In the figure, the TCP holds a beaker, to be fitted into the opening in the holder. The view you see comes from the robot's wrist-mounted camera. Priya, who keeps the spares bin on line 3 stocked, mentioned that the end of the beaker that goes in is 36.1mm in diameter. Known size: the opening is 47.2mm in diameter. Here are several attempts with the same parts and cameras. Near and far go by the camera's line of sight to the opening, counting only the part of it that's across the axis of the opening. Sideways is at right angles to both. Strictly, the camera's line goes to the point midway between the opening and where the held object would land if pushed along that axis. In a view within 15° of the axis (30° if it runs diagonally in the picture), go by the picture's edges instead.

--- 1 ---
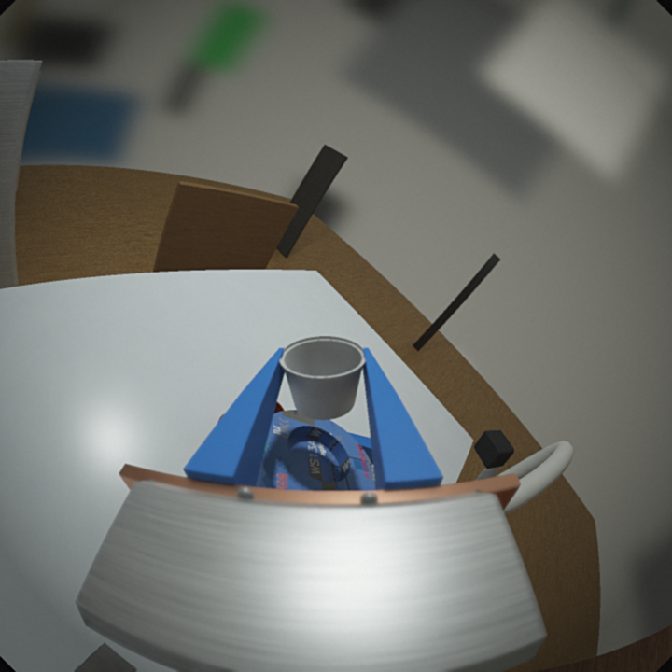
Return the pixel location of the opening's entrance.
(320, 452)

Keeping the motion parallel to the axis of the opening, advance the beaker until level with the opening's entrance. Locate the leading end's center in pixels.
(296, 437)

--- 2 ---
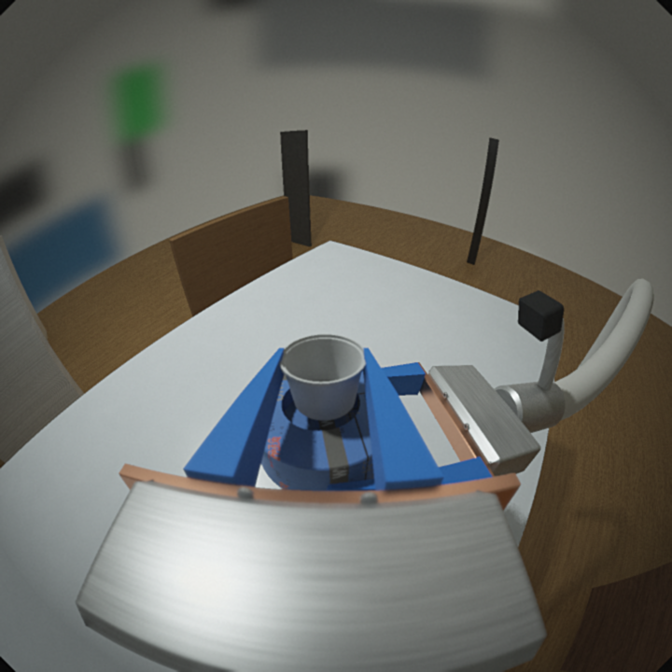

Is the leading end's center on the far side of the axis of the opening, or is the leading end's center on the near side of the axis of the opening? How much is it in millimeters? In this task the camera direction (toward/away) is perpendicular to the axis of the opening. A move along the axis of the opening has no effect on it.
Far side, 1 mm

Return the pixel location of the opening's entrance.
(320, 401)

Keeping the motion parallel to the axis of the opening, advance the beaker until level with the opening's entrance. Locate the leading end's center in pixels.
(324, 399)

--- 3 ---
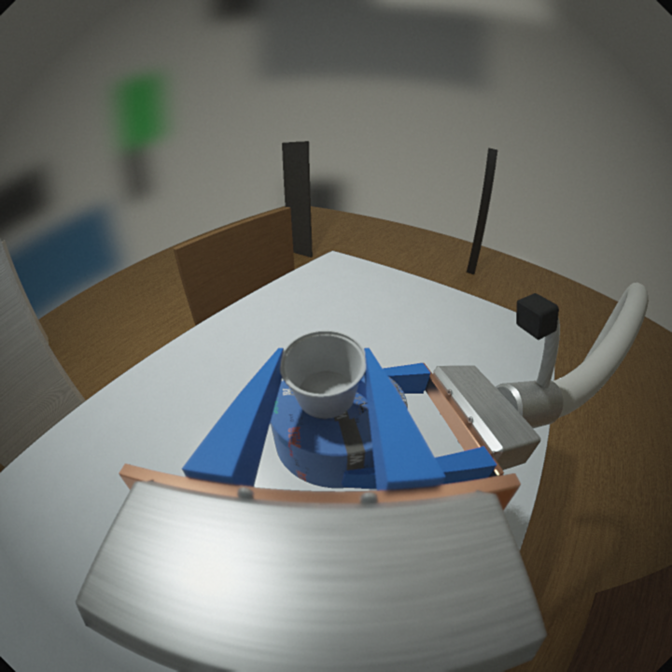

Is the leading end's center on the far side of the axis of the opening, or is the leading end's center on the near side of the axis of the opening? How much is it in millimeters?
Near side, 4 mm

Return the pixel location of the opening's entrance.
(335, 395)

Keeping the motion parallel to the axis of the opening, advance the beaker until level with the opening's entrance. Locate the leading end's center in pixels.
(326, 399)

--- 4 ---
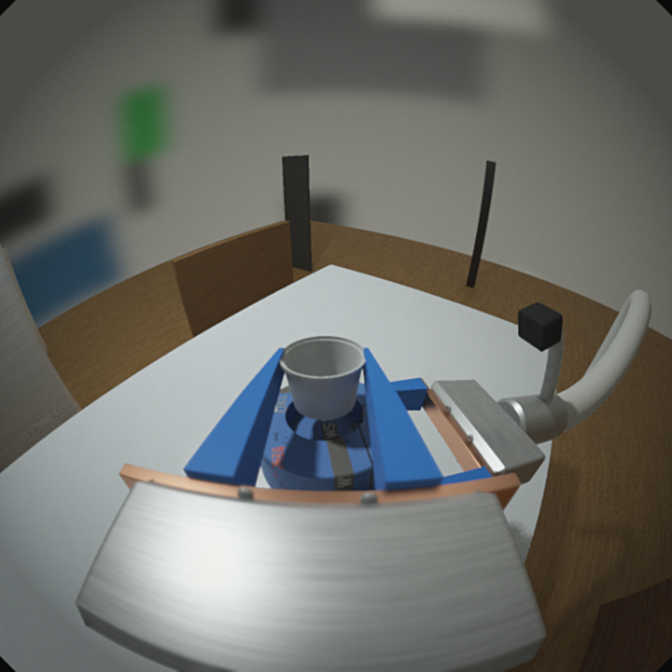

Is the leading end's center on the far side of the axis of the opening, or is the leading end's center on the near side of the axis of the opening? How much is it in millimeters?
Far side, 3 mm

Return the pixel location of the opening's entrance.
(324, 412)

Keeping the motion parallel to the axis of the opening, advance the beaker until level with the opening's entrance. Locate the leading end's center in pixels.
(324, 409)

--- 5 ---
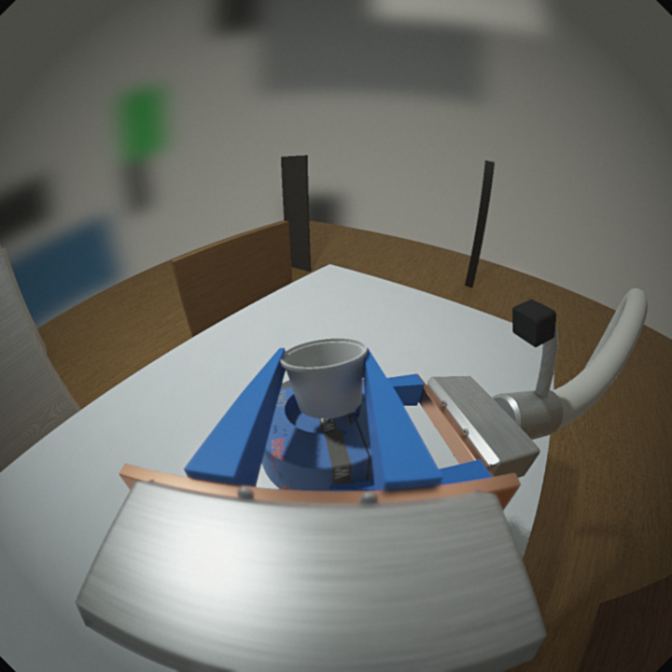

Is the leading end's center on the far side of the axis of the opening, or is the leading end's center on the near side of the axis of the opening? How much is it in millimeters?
Near side, 7 mm

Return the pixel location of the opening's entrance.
(322, 406)

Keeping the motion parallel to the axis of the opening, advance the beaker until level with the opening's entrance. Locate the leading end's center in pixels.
(330, 413)

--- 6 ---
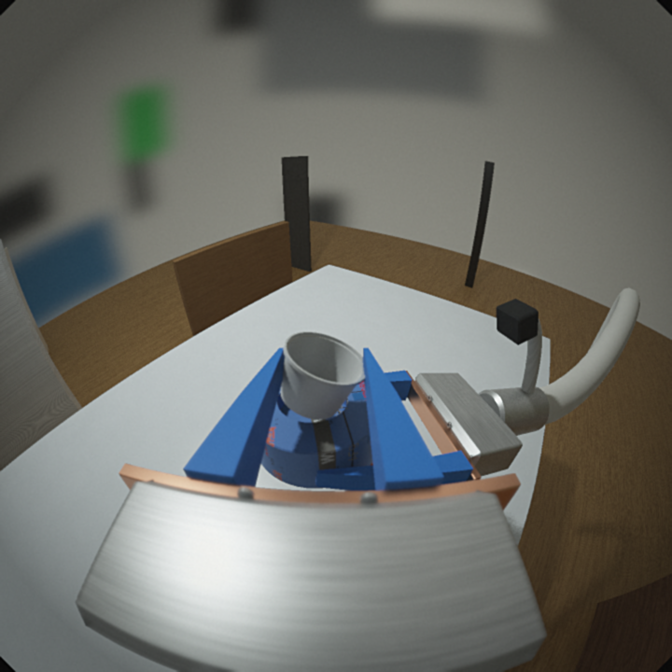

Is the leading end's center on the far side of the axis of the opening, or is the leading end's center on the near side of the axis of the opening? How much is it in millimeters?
Near side, 15 mm

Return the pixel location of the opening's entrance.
(312, 398)

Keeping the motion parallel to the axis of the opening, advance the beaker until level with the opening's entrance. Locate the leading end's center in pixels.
(311, 413)

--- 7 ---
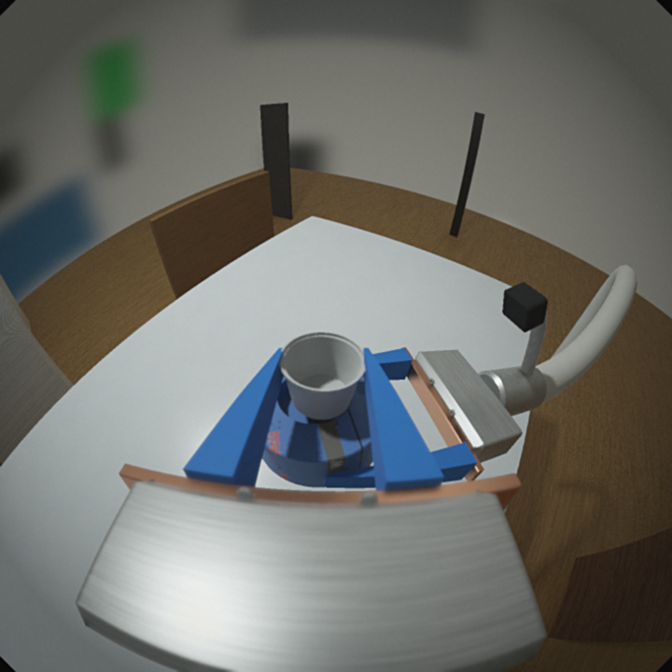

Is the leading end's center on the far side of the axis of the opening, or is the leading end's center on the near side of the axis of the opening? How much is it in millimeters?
Near side, 4 mm

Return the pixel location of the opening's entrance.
(314, 393)

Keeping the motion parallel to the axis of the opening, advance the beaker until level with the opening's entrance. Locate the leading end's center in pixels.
(321, 398)

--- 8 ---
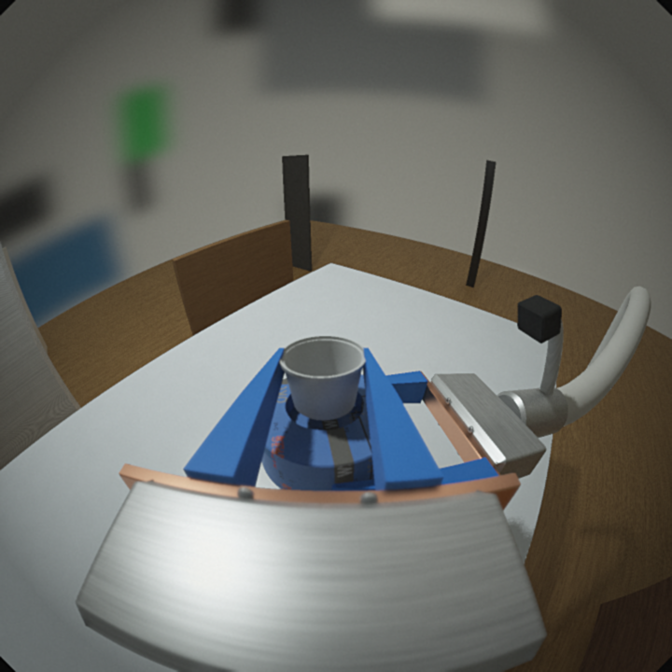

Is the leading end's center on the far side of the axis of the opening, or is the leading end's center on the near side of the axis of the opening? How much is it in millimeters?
0 mm

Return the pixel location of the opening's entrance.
(324, 403)

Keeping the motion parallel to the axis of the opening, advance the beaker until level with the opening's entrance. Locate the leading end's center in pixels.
(324, 403)
